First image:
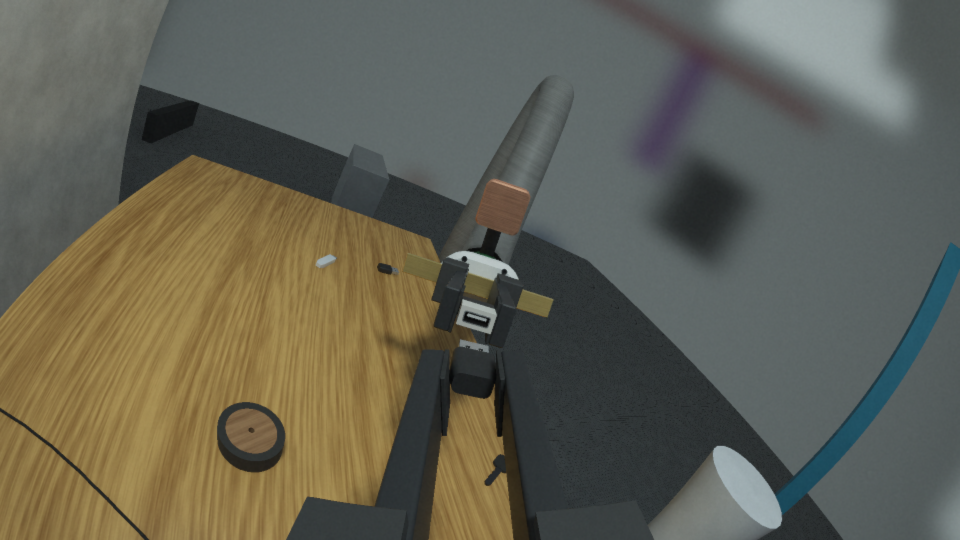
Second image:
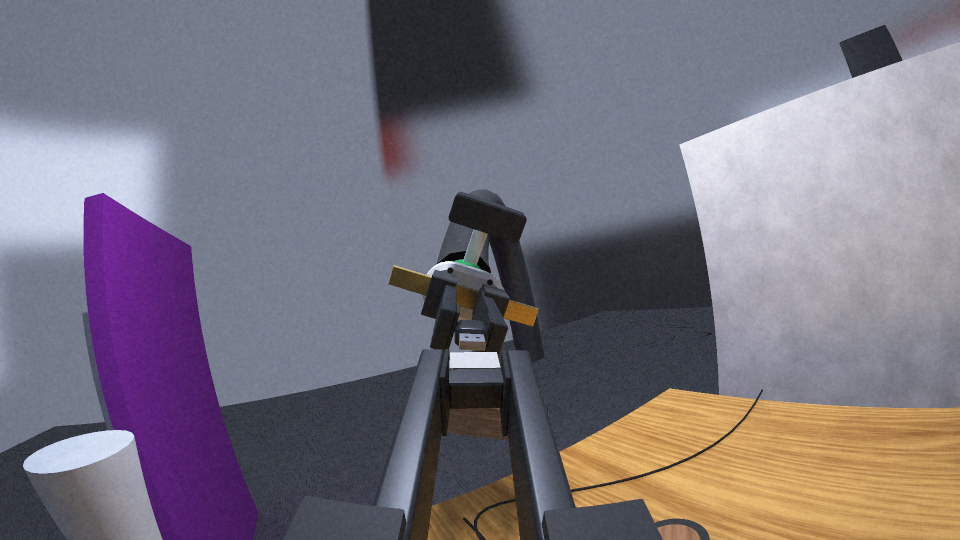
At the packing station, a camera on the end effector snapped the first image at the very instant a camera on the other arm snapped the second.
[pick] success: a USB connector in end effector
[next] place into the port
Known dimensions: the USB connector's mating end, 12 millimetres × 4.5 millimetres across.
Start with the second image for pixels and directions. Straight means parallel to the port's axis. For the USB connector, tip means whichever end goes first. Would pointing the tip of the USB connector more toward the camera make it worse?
Yes
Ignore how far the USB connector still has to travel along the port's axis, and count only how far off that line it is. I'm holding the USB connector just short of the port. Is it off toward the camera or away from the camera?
It's off away from the camera.
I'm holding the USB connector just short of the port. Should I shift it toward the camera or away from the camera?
I should shift it toward the camera.
